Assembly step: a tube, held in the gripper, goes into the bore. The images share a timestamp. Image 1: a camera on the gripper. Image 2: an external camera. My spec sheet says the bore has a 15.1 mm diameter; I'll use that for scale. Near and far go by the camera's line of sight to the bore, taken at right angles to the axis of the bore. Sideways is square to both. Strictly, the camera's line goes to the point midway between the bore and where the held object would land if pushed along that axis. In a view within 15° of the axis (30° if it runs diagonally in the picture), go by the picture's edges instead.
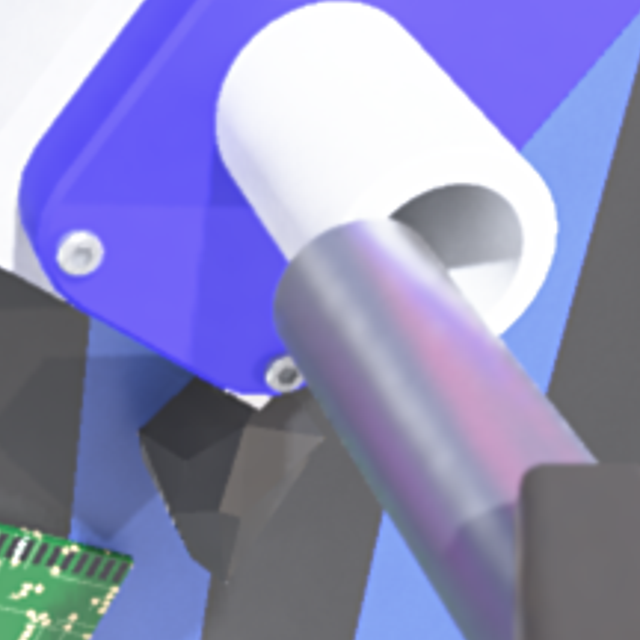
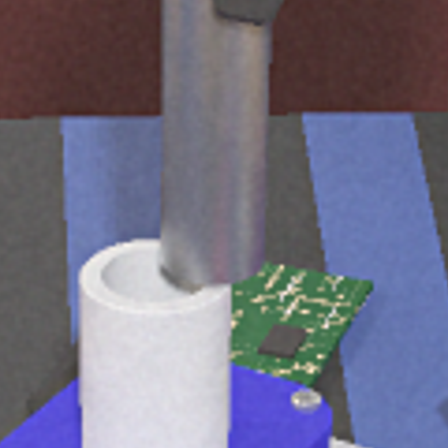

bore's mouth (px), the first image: (442, 263)
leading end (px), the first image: (354, 295)
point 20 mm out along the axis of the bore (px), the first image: (544, 395)
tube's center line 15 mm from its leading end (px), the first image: (424, 395)
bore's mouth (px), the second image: (155, 274)
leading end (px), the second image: (212, 259)
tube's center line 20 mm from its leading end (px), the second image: (214, 127)
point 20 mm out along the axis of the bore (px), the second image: (156, 142)
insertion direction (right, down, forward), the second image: [0.00, 0.79, 0.62]
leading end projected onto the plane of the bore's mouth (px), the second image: (212, 266)
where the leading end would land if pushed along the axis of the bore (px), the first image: (349, 288)
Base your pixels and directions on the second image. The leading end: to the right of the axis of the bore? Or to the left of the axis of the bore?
right
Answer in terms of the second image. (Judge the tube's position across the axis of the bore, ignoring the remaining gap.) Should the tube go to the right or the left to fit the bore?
It should go to the left.
